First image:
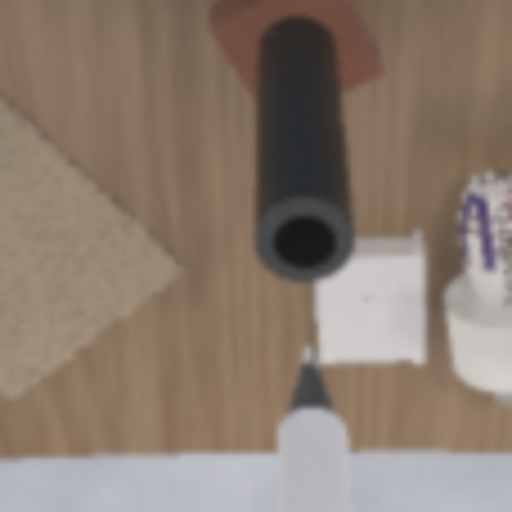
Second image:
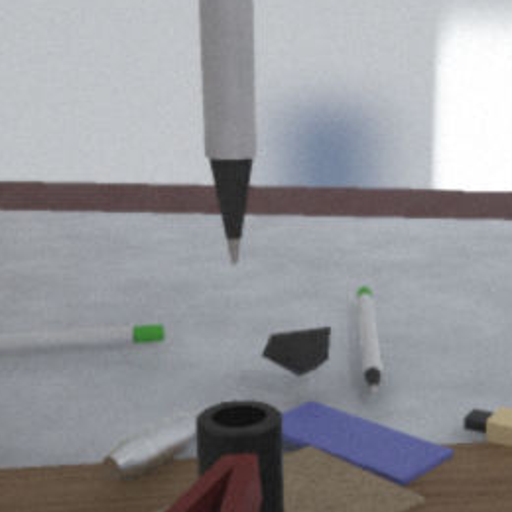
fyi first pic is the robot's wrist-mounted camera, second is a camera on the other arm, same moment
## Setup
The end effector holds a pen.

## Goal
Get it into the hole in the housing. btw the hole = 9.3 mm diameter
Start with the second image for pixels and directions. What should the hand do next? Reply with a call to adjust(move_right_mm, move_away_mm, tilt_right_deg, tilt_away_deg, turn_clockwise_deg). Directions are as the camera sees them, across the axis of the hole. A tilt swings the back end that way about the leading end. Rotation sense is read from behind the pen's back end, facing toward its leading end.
adjust(0.0, -0.1, 0, 0, 0)
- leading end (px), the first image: (308, 349)
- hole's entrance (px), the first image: (305, 242)
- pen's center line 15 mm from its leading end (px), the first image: (311, 421)
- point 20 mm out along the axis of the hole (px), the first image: (308, 320)
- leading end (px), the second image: (234, 264)
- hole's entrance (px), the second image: (239, 416)
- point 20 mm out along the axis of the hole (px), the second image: (235, 303)
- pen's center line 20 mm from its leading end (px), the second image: (230, 141)
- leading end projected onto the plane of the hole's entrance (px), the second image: (239, 416)
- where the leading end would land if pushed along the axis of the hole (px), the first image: (304, 242)
